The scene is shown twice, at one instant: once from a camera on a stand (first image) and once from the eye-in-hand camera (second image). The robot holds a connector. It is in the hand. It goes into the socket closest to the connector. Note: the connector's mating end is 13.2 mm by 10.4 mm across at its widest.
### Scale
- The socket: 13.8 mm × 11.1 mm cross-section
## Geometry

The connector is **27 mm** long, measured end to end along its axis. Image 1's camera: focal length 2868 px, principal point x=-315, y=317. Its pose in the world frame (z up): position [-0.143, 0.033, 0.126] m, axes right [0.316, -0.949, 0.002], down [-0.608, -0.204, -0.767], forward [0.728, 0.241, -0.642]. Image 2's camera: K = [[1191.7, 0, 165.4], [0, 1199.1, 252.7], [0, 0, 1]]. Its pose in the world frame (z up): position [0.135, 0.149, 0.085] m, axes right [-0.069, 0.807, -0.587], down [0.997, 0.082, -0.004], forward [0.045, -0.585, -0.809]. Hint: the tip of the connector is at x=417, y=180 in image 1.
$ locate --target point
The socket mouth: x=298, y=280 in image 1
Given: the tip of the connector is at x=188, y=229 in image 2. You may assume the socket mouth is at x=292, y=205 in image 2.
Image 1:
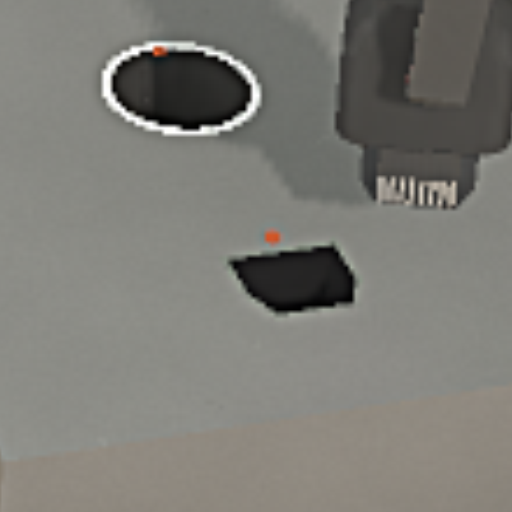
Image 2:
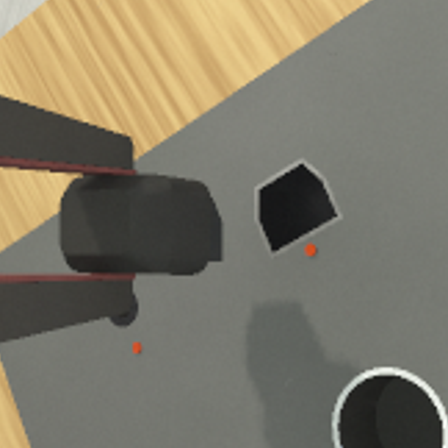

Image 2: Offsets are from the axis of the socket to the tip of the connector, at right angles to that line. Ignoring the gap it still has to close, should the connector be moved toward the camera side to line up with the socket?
Yes
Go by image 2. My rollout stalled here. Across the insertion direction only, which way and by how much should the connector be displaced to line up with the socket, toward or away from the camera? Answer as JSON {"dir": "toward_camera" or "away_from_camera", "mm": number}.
{"dir": "toward_camera", "mm": 11}
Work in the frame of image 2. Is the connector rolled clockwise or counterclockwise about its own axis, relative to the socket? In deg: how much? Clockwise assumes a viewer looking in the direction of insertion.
clockwise, 26.9°
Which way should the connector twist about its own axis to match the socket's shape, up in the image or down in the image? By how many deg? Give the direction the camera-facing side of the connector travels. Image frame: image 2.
up, 26.9°
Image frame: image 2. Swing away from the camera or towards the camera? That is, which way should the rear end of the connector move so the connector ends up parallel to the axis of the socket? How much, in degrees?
away, 4.5°
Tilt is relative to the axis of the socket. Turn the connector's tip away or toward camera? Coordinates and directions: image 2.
toward
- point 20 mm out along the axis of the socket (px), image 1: x=322, y=146
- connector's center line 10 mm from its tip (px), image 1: x=424, y=111
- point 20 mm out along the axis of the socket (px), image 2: x=228, y=200
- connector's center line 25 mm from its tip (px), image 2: x=103, y=223
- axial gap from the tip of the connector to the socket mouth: 0.014 m
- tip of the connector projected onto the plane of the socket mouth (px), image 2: x=234, y=231
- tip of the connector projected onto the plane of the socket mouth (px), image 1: x=398, y=273
